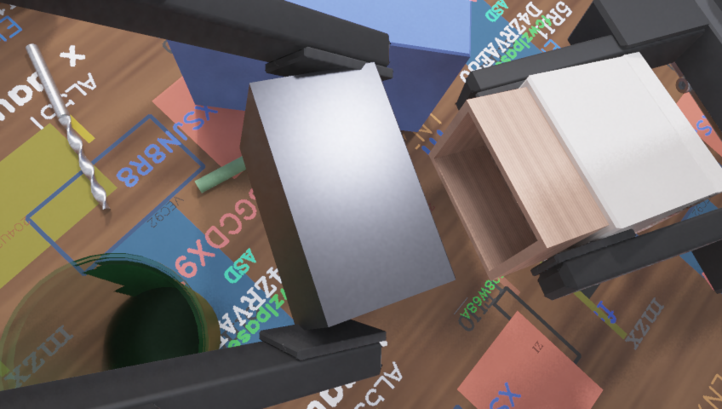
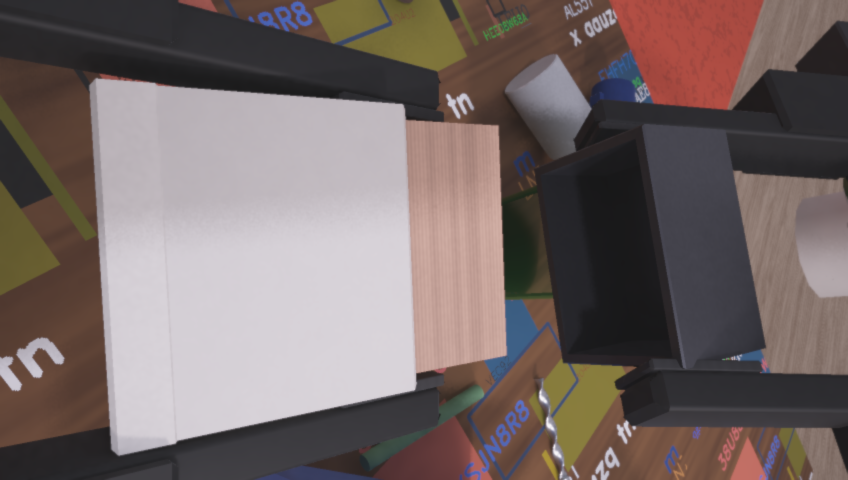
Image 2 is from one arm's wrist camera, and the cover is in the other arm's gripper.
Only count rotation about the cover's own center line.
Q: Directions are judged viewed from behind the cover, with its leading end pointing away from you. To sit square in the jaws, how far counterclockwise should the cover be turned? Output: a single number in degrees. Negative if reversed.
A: -17

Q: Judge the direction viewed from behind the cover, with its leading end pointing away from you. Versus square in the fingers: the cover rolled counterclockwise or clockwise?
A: counterclockwise

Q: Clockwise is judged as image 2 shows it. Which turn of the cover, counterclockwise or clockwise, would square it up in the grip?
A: counterclockwise

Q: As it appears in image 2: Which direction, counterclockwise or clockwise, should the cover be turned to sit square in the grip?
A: counterclockwise
